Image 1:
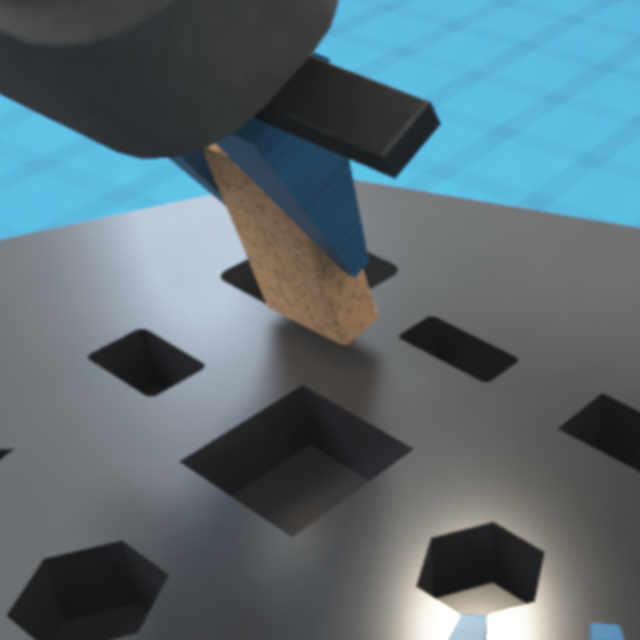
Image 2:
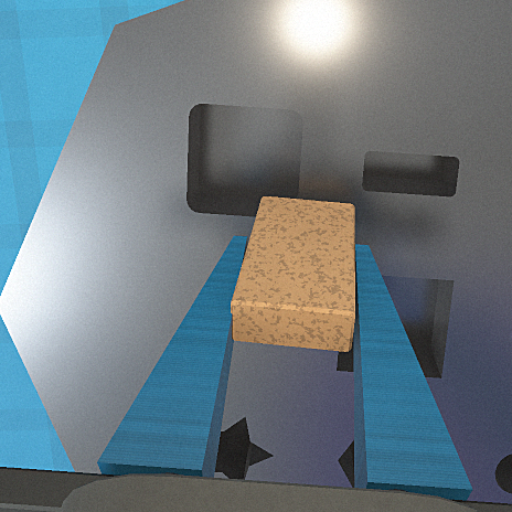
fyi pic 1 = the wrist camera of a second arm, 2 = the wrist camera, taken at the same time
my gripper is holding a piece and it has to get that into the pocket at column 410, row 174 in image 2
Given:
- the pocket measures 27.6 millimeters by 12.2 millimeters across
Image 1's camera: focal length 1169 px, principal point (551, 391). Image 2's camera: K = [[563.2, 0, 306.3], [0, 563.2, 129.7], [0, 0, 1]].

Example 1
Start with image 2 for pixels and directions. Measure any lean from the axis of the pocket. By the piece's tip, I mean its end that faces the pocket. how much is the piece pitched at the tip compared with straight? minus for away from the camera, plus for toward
+11°
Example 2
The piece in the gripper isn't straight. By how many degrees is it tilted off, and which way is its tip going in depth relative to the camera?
11°, tip toward the camera
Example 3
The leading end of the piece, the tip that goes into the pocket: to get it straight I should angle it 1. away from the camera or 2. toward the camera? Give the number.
1
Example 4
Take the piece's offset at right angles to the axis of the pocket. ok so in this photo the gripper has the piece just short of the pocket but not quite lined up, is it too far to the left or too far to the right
too far to the left
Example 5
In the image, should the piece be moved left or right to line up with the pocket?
Right
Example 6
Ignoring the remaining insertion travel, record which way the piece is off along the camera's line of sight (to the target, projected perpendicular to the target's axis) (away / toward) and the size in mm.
Away, 4.0 mm
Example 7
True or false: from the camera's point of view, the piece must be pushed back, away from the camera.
False
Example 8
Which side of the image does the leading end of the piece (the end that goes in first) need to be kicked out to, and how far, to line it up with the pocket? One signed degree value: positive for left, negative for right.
6°
